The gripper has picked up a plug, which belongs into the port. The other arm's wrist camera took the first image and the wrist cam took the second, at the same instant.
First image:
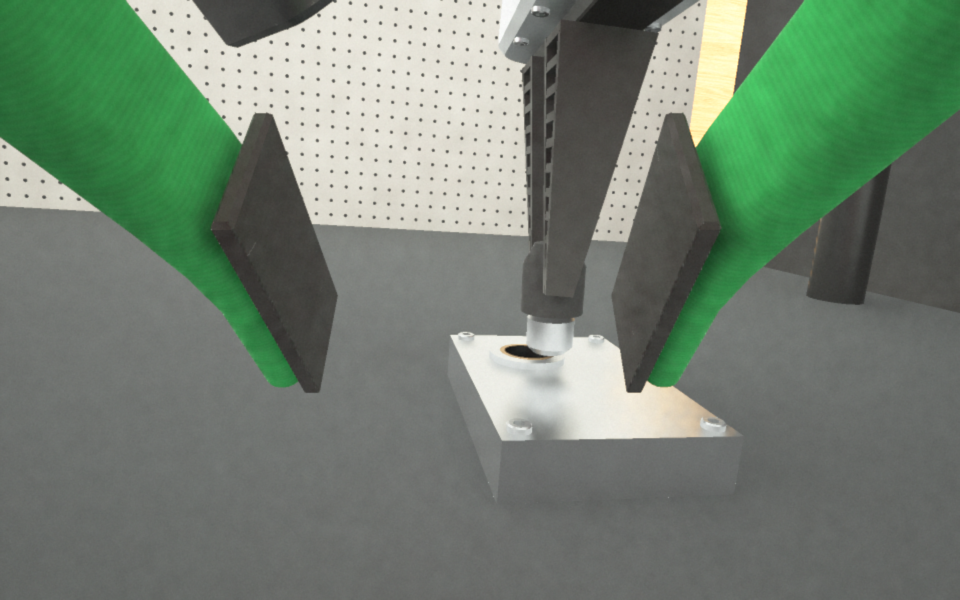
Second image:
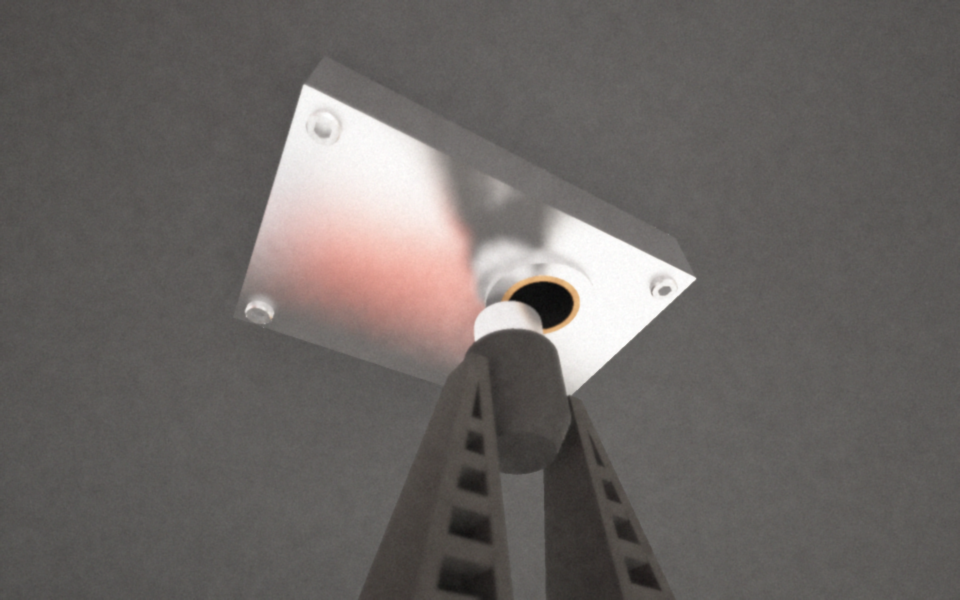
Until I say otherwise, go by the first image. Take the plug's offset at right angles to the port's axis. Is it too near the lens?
Yes

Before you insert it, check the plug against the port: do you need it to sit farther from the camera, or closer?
Farther

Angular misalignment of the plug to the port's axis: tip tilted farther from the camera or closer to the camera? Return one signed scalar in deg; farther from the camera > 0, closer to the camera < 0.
1
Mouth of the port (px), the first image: (527, 351)
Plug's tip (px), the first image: (548, 351)
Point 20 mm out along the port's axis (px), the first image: (532, 295)
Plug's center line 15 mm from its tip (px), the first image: (551, 308)
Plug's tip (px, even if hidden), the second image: (507, 320)
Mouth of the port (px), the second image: (540, 306)
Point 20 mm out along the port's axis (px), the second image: (549, 370)
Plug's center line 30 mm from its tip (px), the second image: (517, 423)
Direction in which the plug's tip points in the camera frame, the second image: [-0.02, -0.64, 0.77]
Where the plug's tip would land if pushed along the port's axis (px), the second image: (506, 314)
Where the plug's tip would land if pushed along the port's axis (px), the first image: (548, 356)

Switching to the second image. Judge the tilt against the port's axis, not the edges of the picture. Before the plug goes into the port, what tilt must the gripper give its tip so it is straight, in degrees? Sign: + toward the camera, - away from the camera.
+2°
